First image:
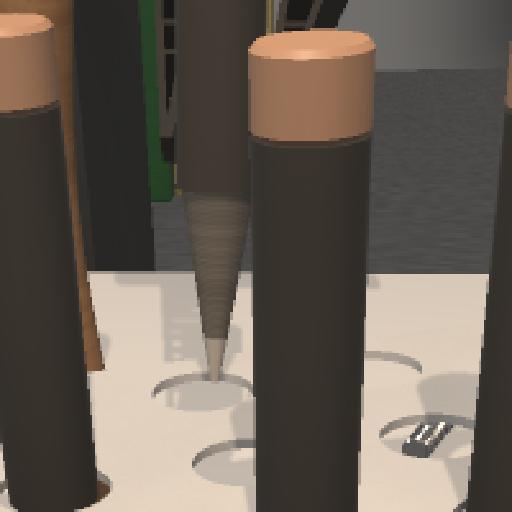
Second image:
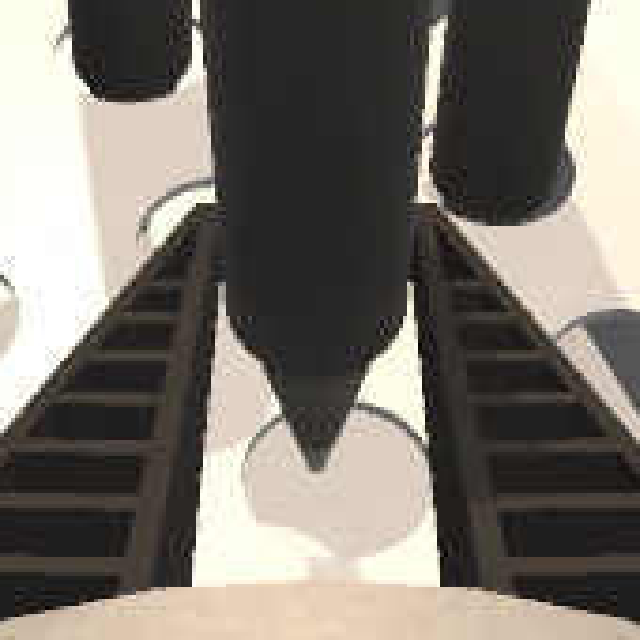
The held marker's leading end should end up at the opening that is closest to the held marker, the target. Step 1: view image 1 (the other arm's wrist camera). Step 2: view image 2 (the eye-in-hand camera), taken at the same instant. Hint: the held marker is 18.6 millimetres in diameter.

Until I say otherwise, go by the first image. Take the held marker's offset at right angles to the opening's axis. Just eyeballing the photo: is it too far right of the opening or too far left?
It's too far right.

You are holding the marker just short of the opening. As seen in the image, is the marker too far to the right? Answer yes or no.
Yes

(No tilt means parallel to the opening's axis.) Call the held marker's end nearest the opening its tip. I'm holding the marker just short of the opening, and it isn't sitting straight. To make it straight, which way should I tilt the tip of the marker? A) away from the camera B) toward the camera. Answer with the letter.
A

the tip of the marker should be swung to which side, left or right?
right

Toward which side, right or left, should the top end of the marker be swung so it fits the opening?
left

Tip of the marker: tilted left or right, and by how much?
Left by 3°
